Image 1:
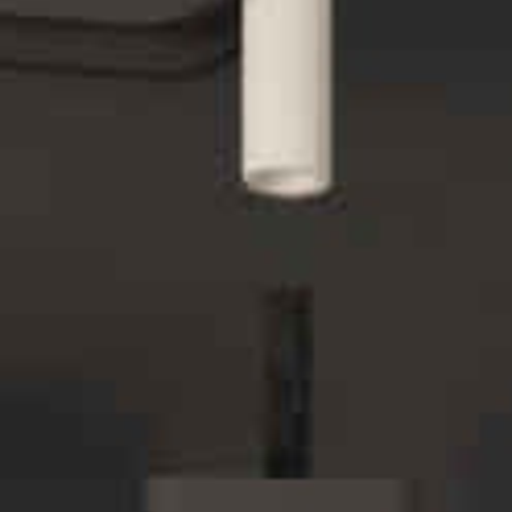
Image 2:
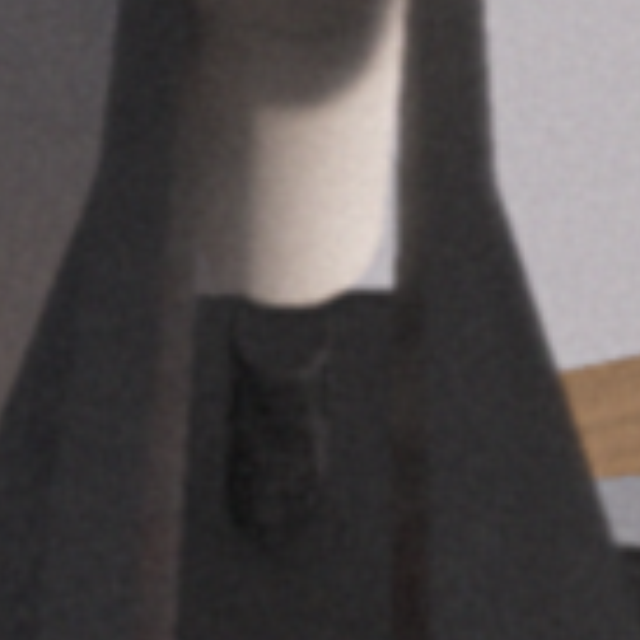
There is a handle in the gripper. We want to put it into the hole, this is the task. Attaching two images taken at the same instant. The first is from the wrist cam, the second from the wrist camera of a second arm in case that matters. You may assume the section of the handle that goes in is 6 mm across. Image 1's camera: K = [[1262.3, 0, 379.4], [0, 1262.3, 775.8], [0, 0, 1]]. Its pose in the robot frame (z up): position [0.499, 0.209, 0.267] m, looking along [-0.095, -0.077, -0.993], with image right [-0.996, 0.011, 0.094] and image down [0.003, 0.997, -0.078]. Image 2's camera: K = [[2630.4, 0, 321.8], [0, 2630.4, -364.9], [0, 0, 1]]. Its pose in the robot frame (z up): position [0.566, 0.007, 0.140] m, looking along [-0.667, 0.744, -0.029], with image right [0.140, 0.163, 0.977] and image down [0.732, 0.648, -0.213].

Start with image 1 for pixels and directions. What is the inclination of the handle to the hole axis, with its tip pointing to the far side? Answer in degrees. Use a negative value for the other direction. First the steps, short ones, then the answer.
If it were straight, the handle would be seen about 76° from end-on
It's seen about 76° from end-on
Its rear end leans 76 - 76 = 0°
Answer: 0
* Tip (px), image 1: [287, 289]
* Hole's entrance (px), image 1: [287, 181]
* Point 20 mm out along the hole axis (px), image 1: [287, 361]
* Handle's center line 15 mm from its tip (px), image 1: [287, 422]
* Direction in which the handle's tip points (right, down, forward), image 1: [0.01, -0.99, -0.12]
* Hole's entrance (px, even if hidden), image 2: [287, 219]
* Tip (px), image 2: [281, 328]
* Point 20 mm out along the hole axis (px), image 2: [278, 395]
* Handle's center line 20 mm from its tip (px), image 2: [273, 485]
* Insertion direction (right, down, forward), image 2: [0.04, -0.68, -0.73]
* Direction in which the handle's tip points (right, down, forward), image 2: [0.04, -0.68, -0.73]
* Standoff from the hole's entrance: 11.9 mm
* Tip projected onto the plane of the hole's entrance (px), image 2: [287, 219]
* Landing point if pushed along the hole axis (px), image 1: [287, 181]
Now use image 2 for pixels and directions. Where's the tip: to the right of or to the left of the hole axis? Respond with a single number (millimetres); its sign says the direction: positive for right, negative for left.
0.0
